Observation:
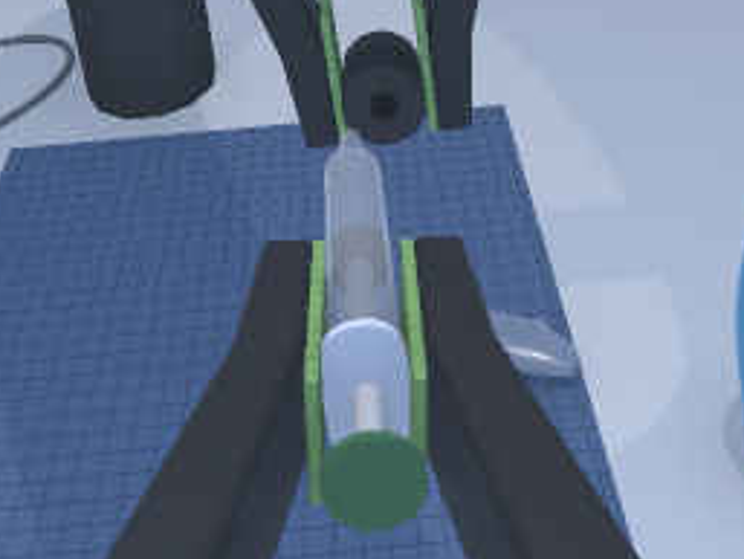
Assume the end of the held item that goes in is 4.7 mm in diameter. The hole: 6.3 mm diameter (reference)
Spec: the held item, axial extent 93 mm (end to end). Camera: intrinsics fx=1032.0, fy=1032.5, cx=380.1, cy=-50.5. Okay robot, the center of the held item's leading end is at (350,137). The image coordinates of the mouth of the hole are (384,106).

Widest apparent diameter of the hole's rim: 30 px
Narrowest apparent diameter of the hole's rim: 28 px
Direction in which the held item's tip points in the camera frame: [-0.06, -0.25, 0.97]
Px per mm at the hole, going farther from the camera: 4.5
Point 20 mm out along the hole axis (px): (387,147)
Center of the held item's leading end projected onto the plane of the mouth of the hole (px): (350,120)
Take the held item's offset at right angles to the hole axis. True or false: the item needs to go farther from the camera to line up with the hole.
False
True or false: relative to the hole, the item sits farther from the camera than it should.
True
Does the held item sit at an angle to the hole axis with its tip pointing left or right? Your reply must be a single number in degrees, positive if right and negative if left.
-2
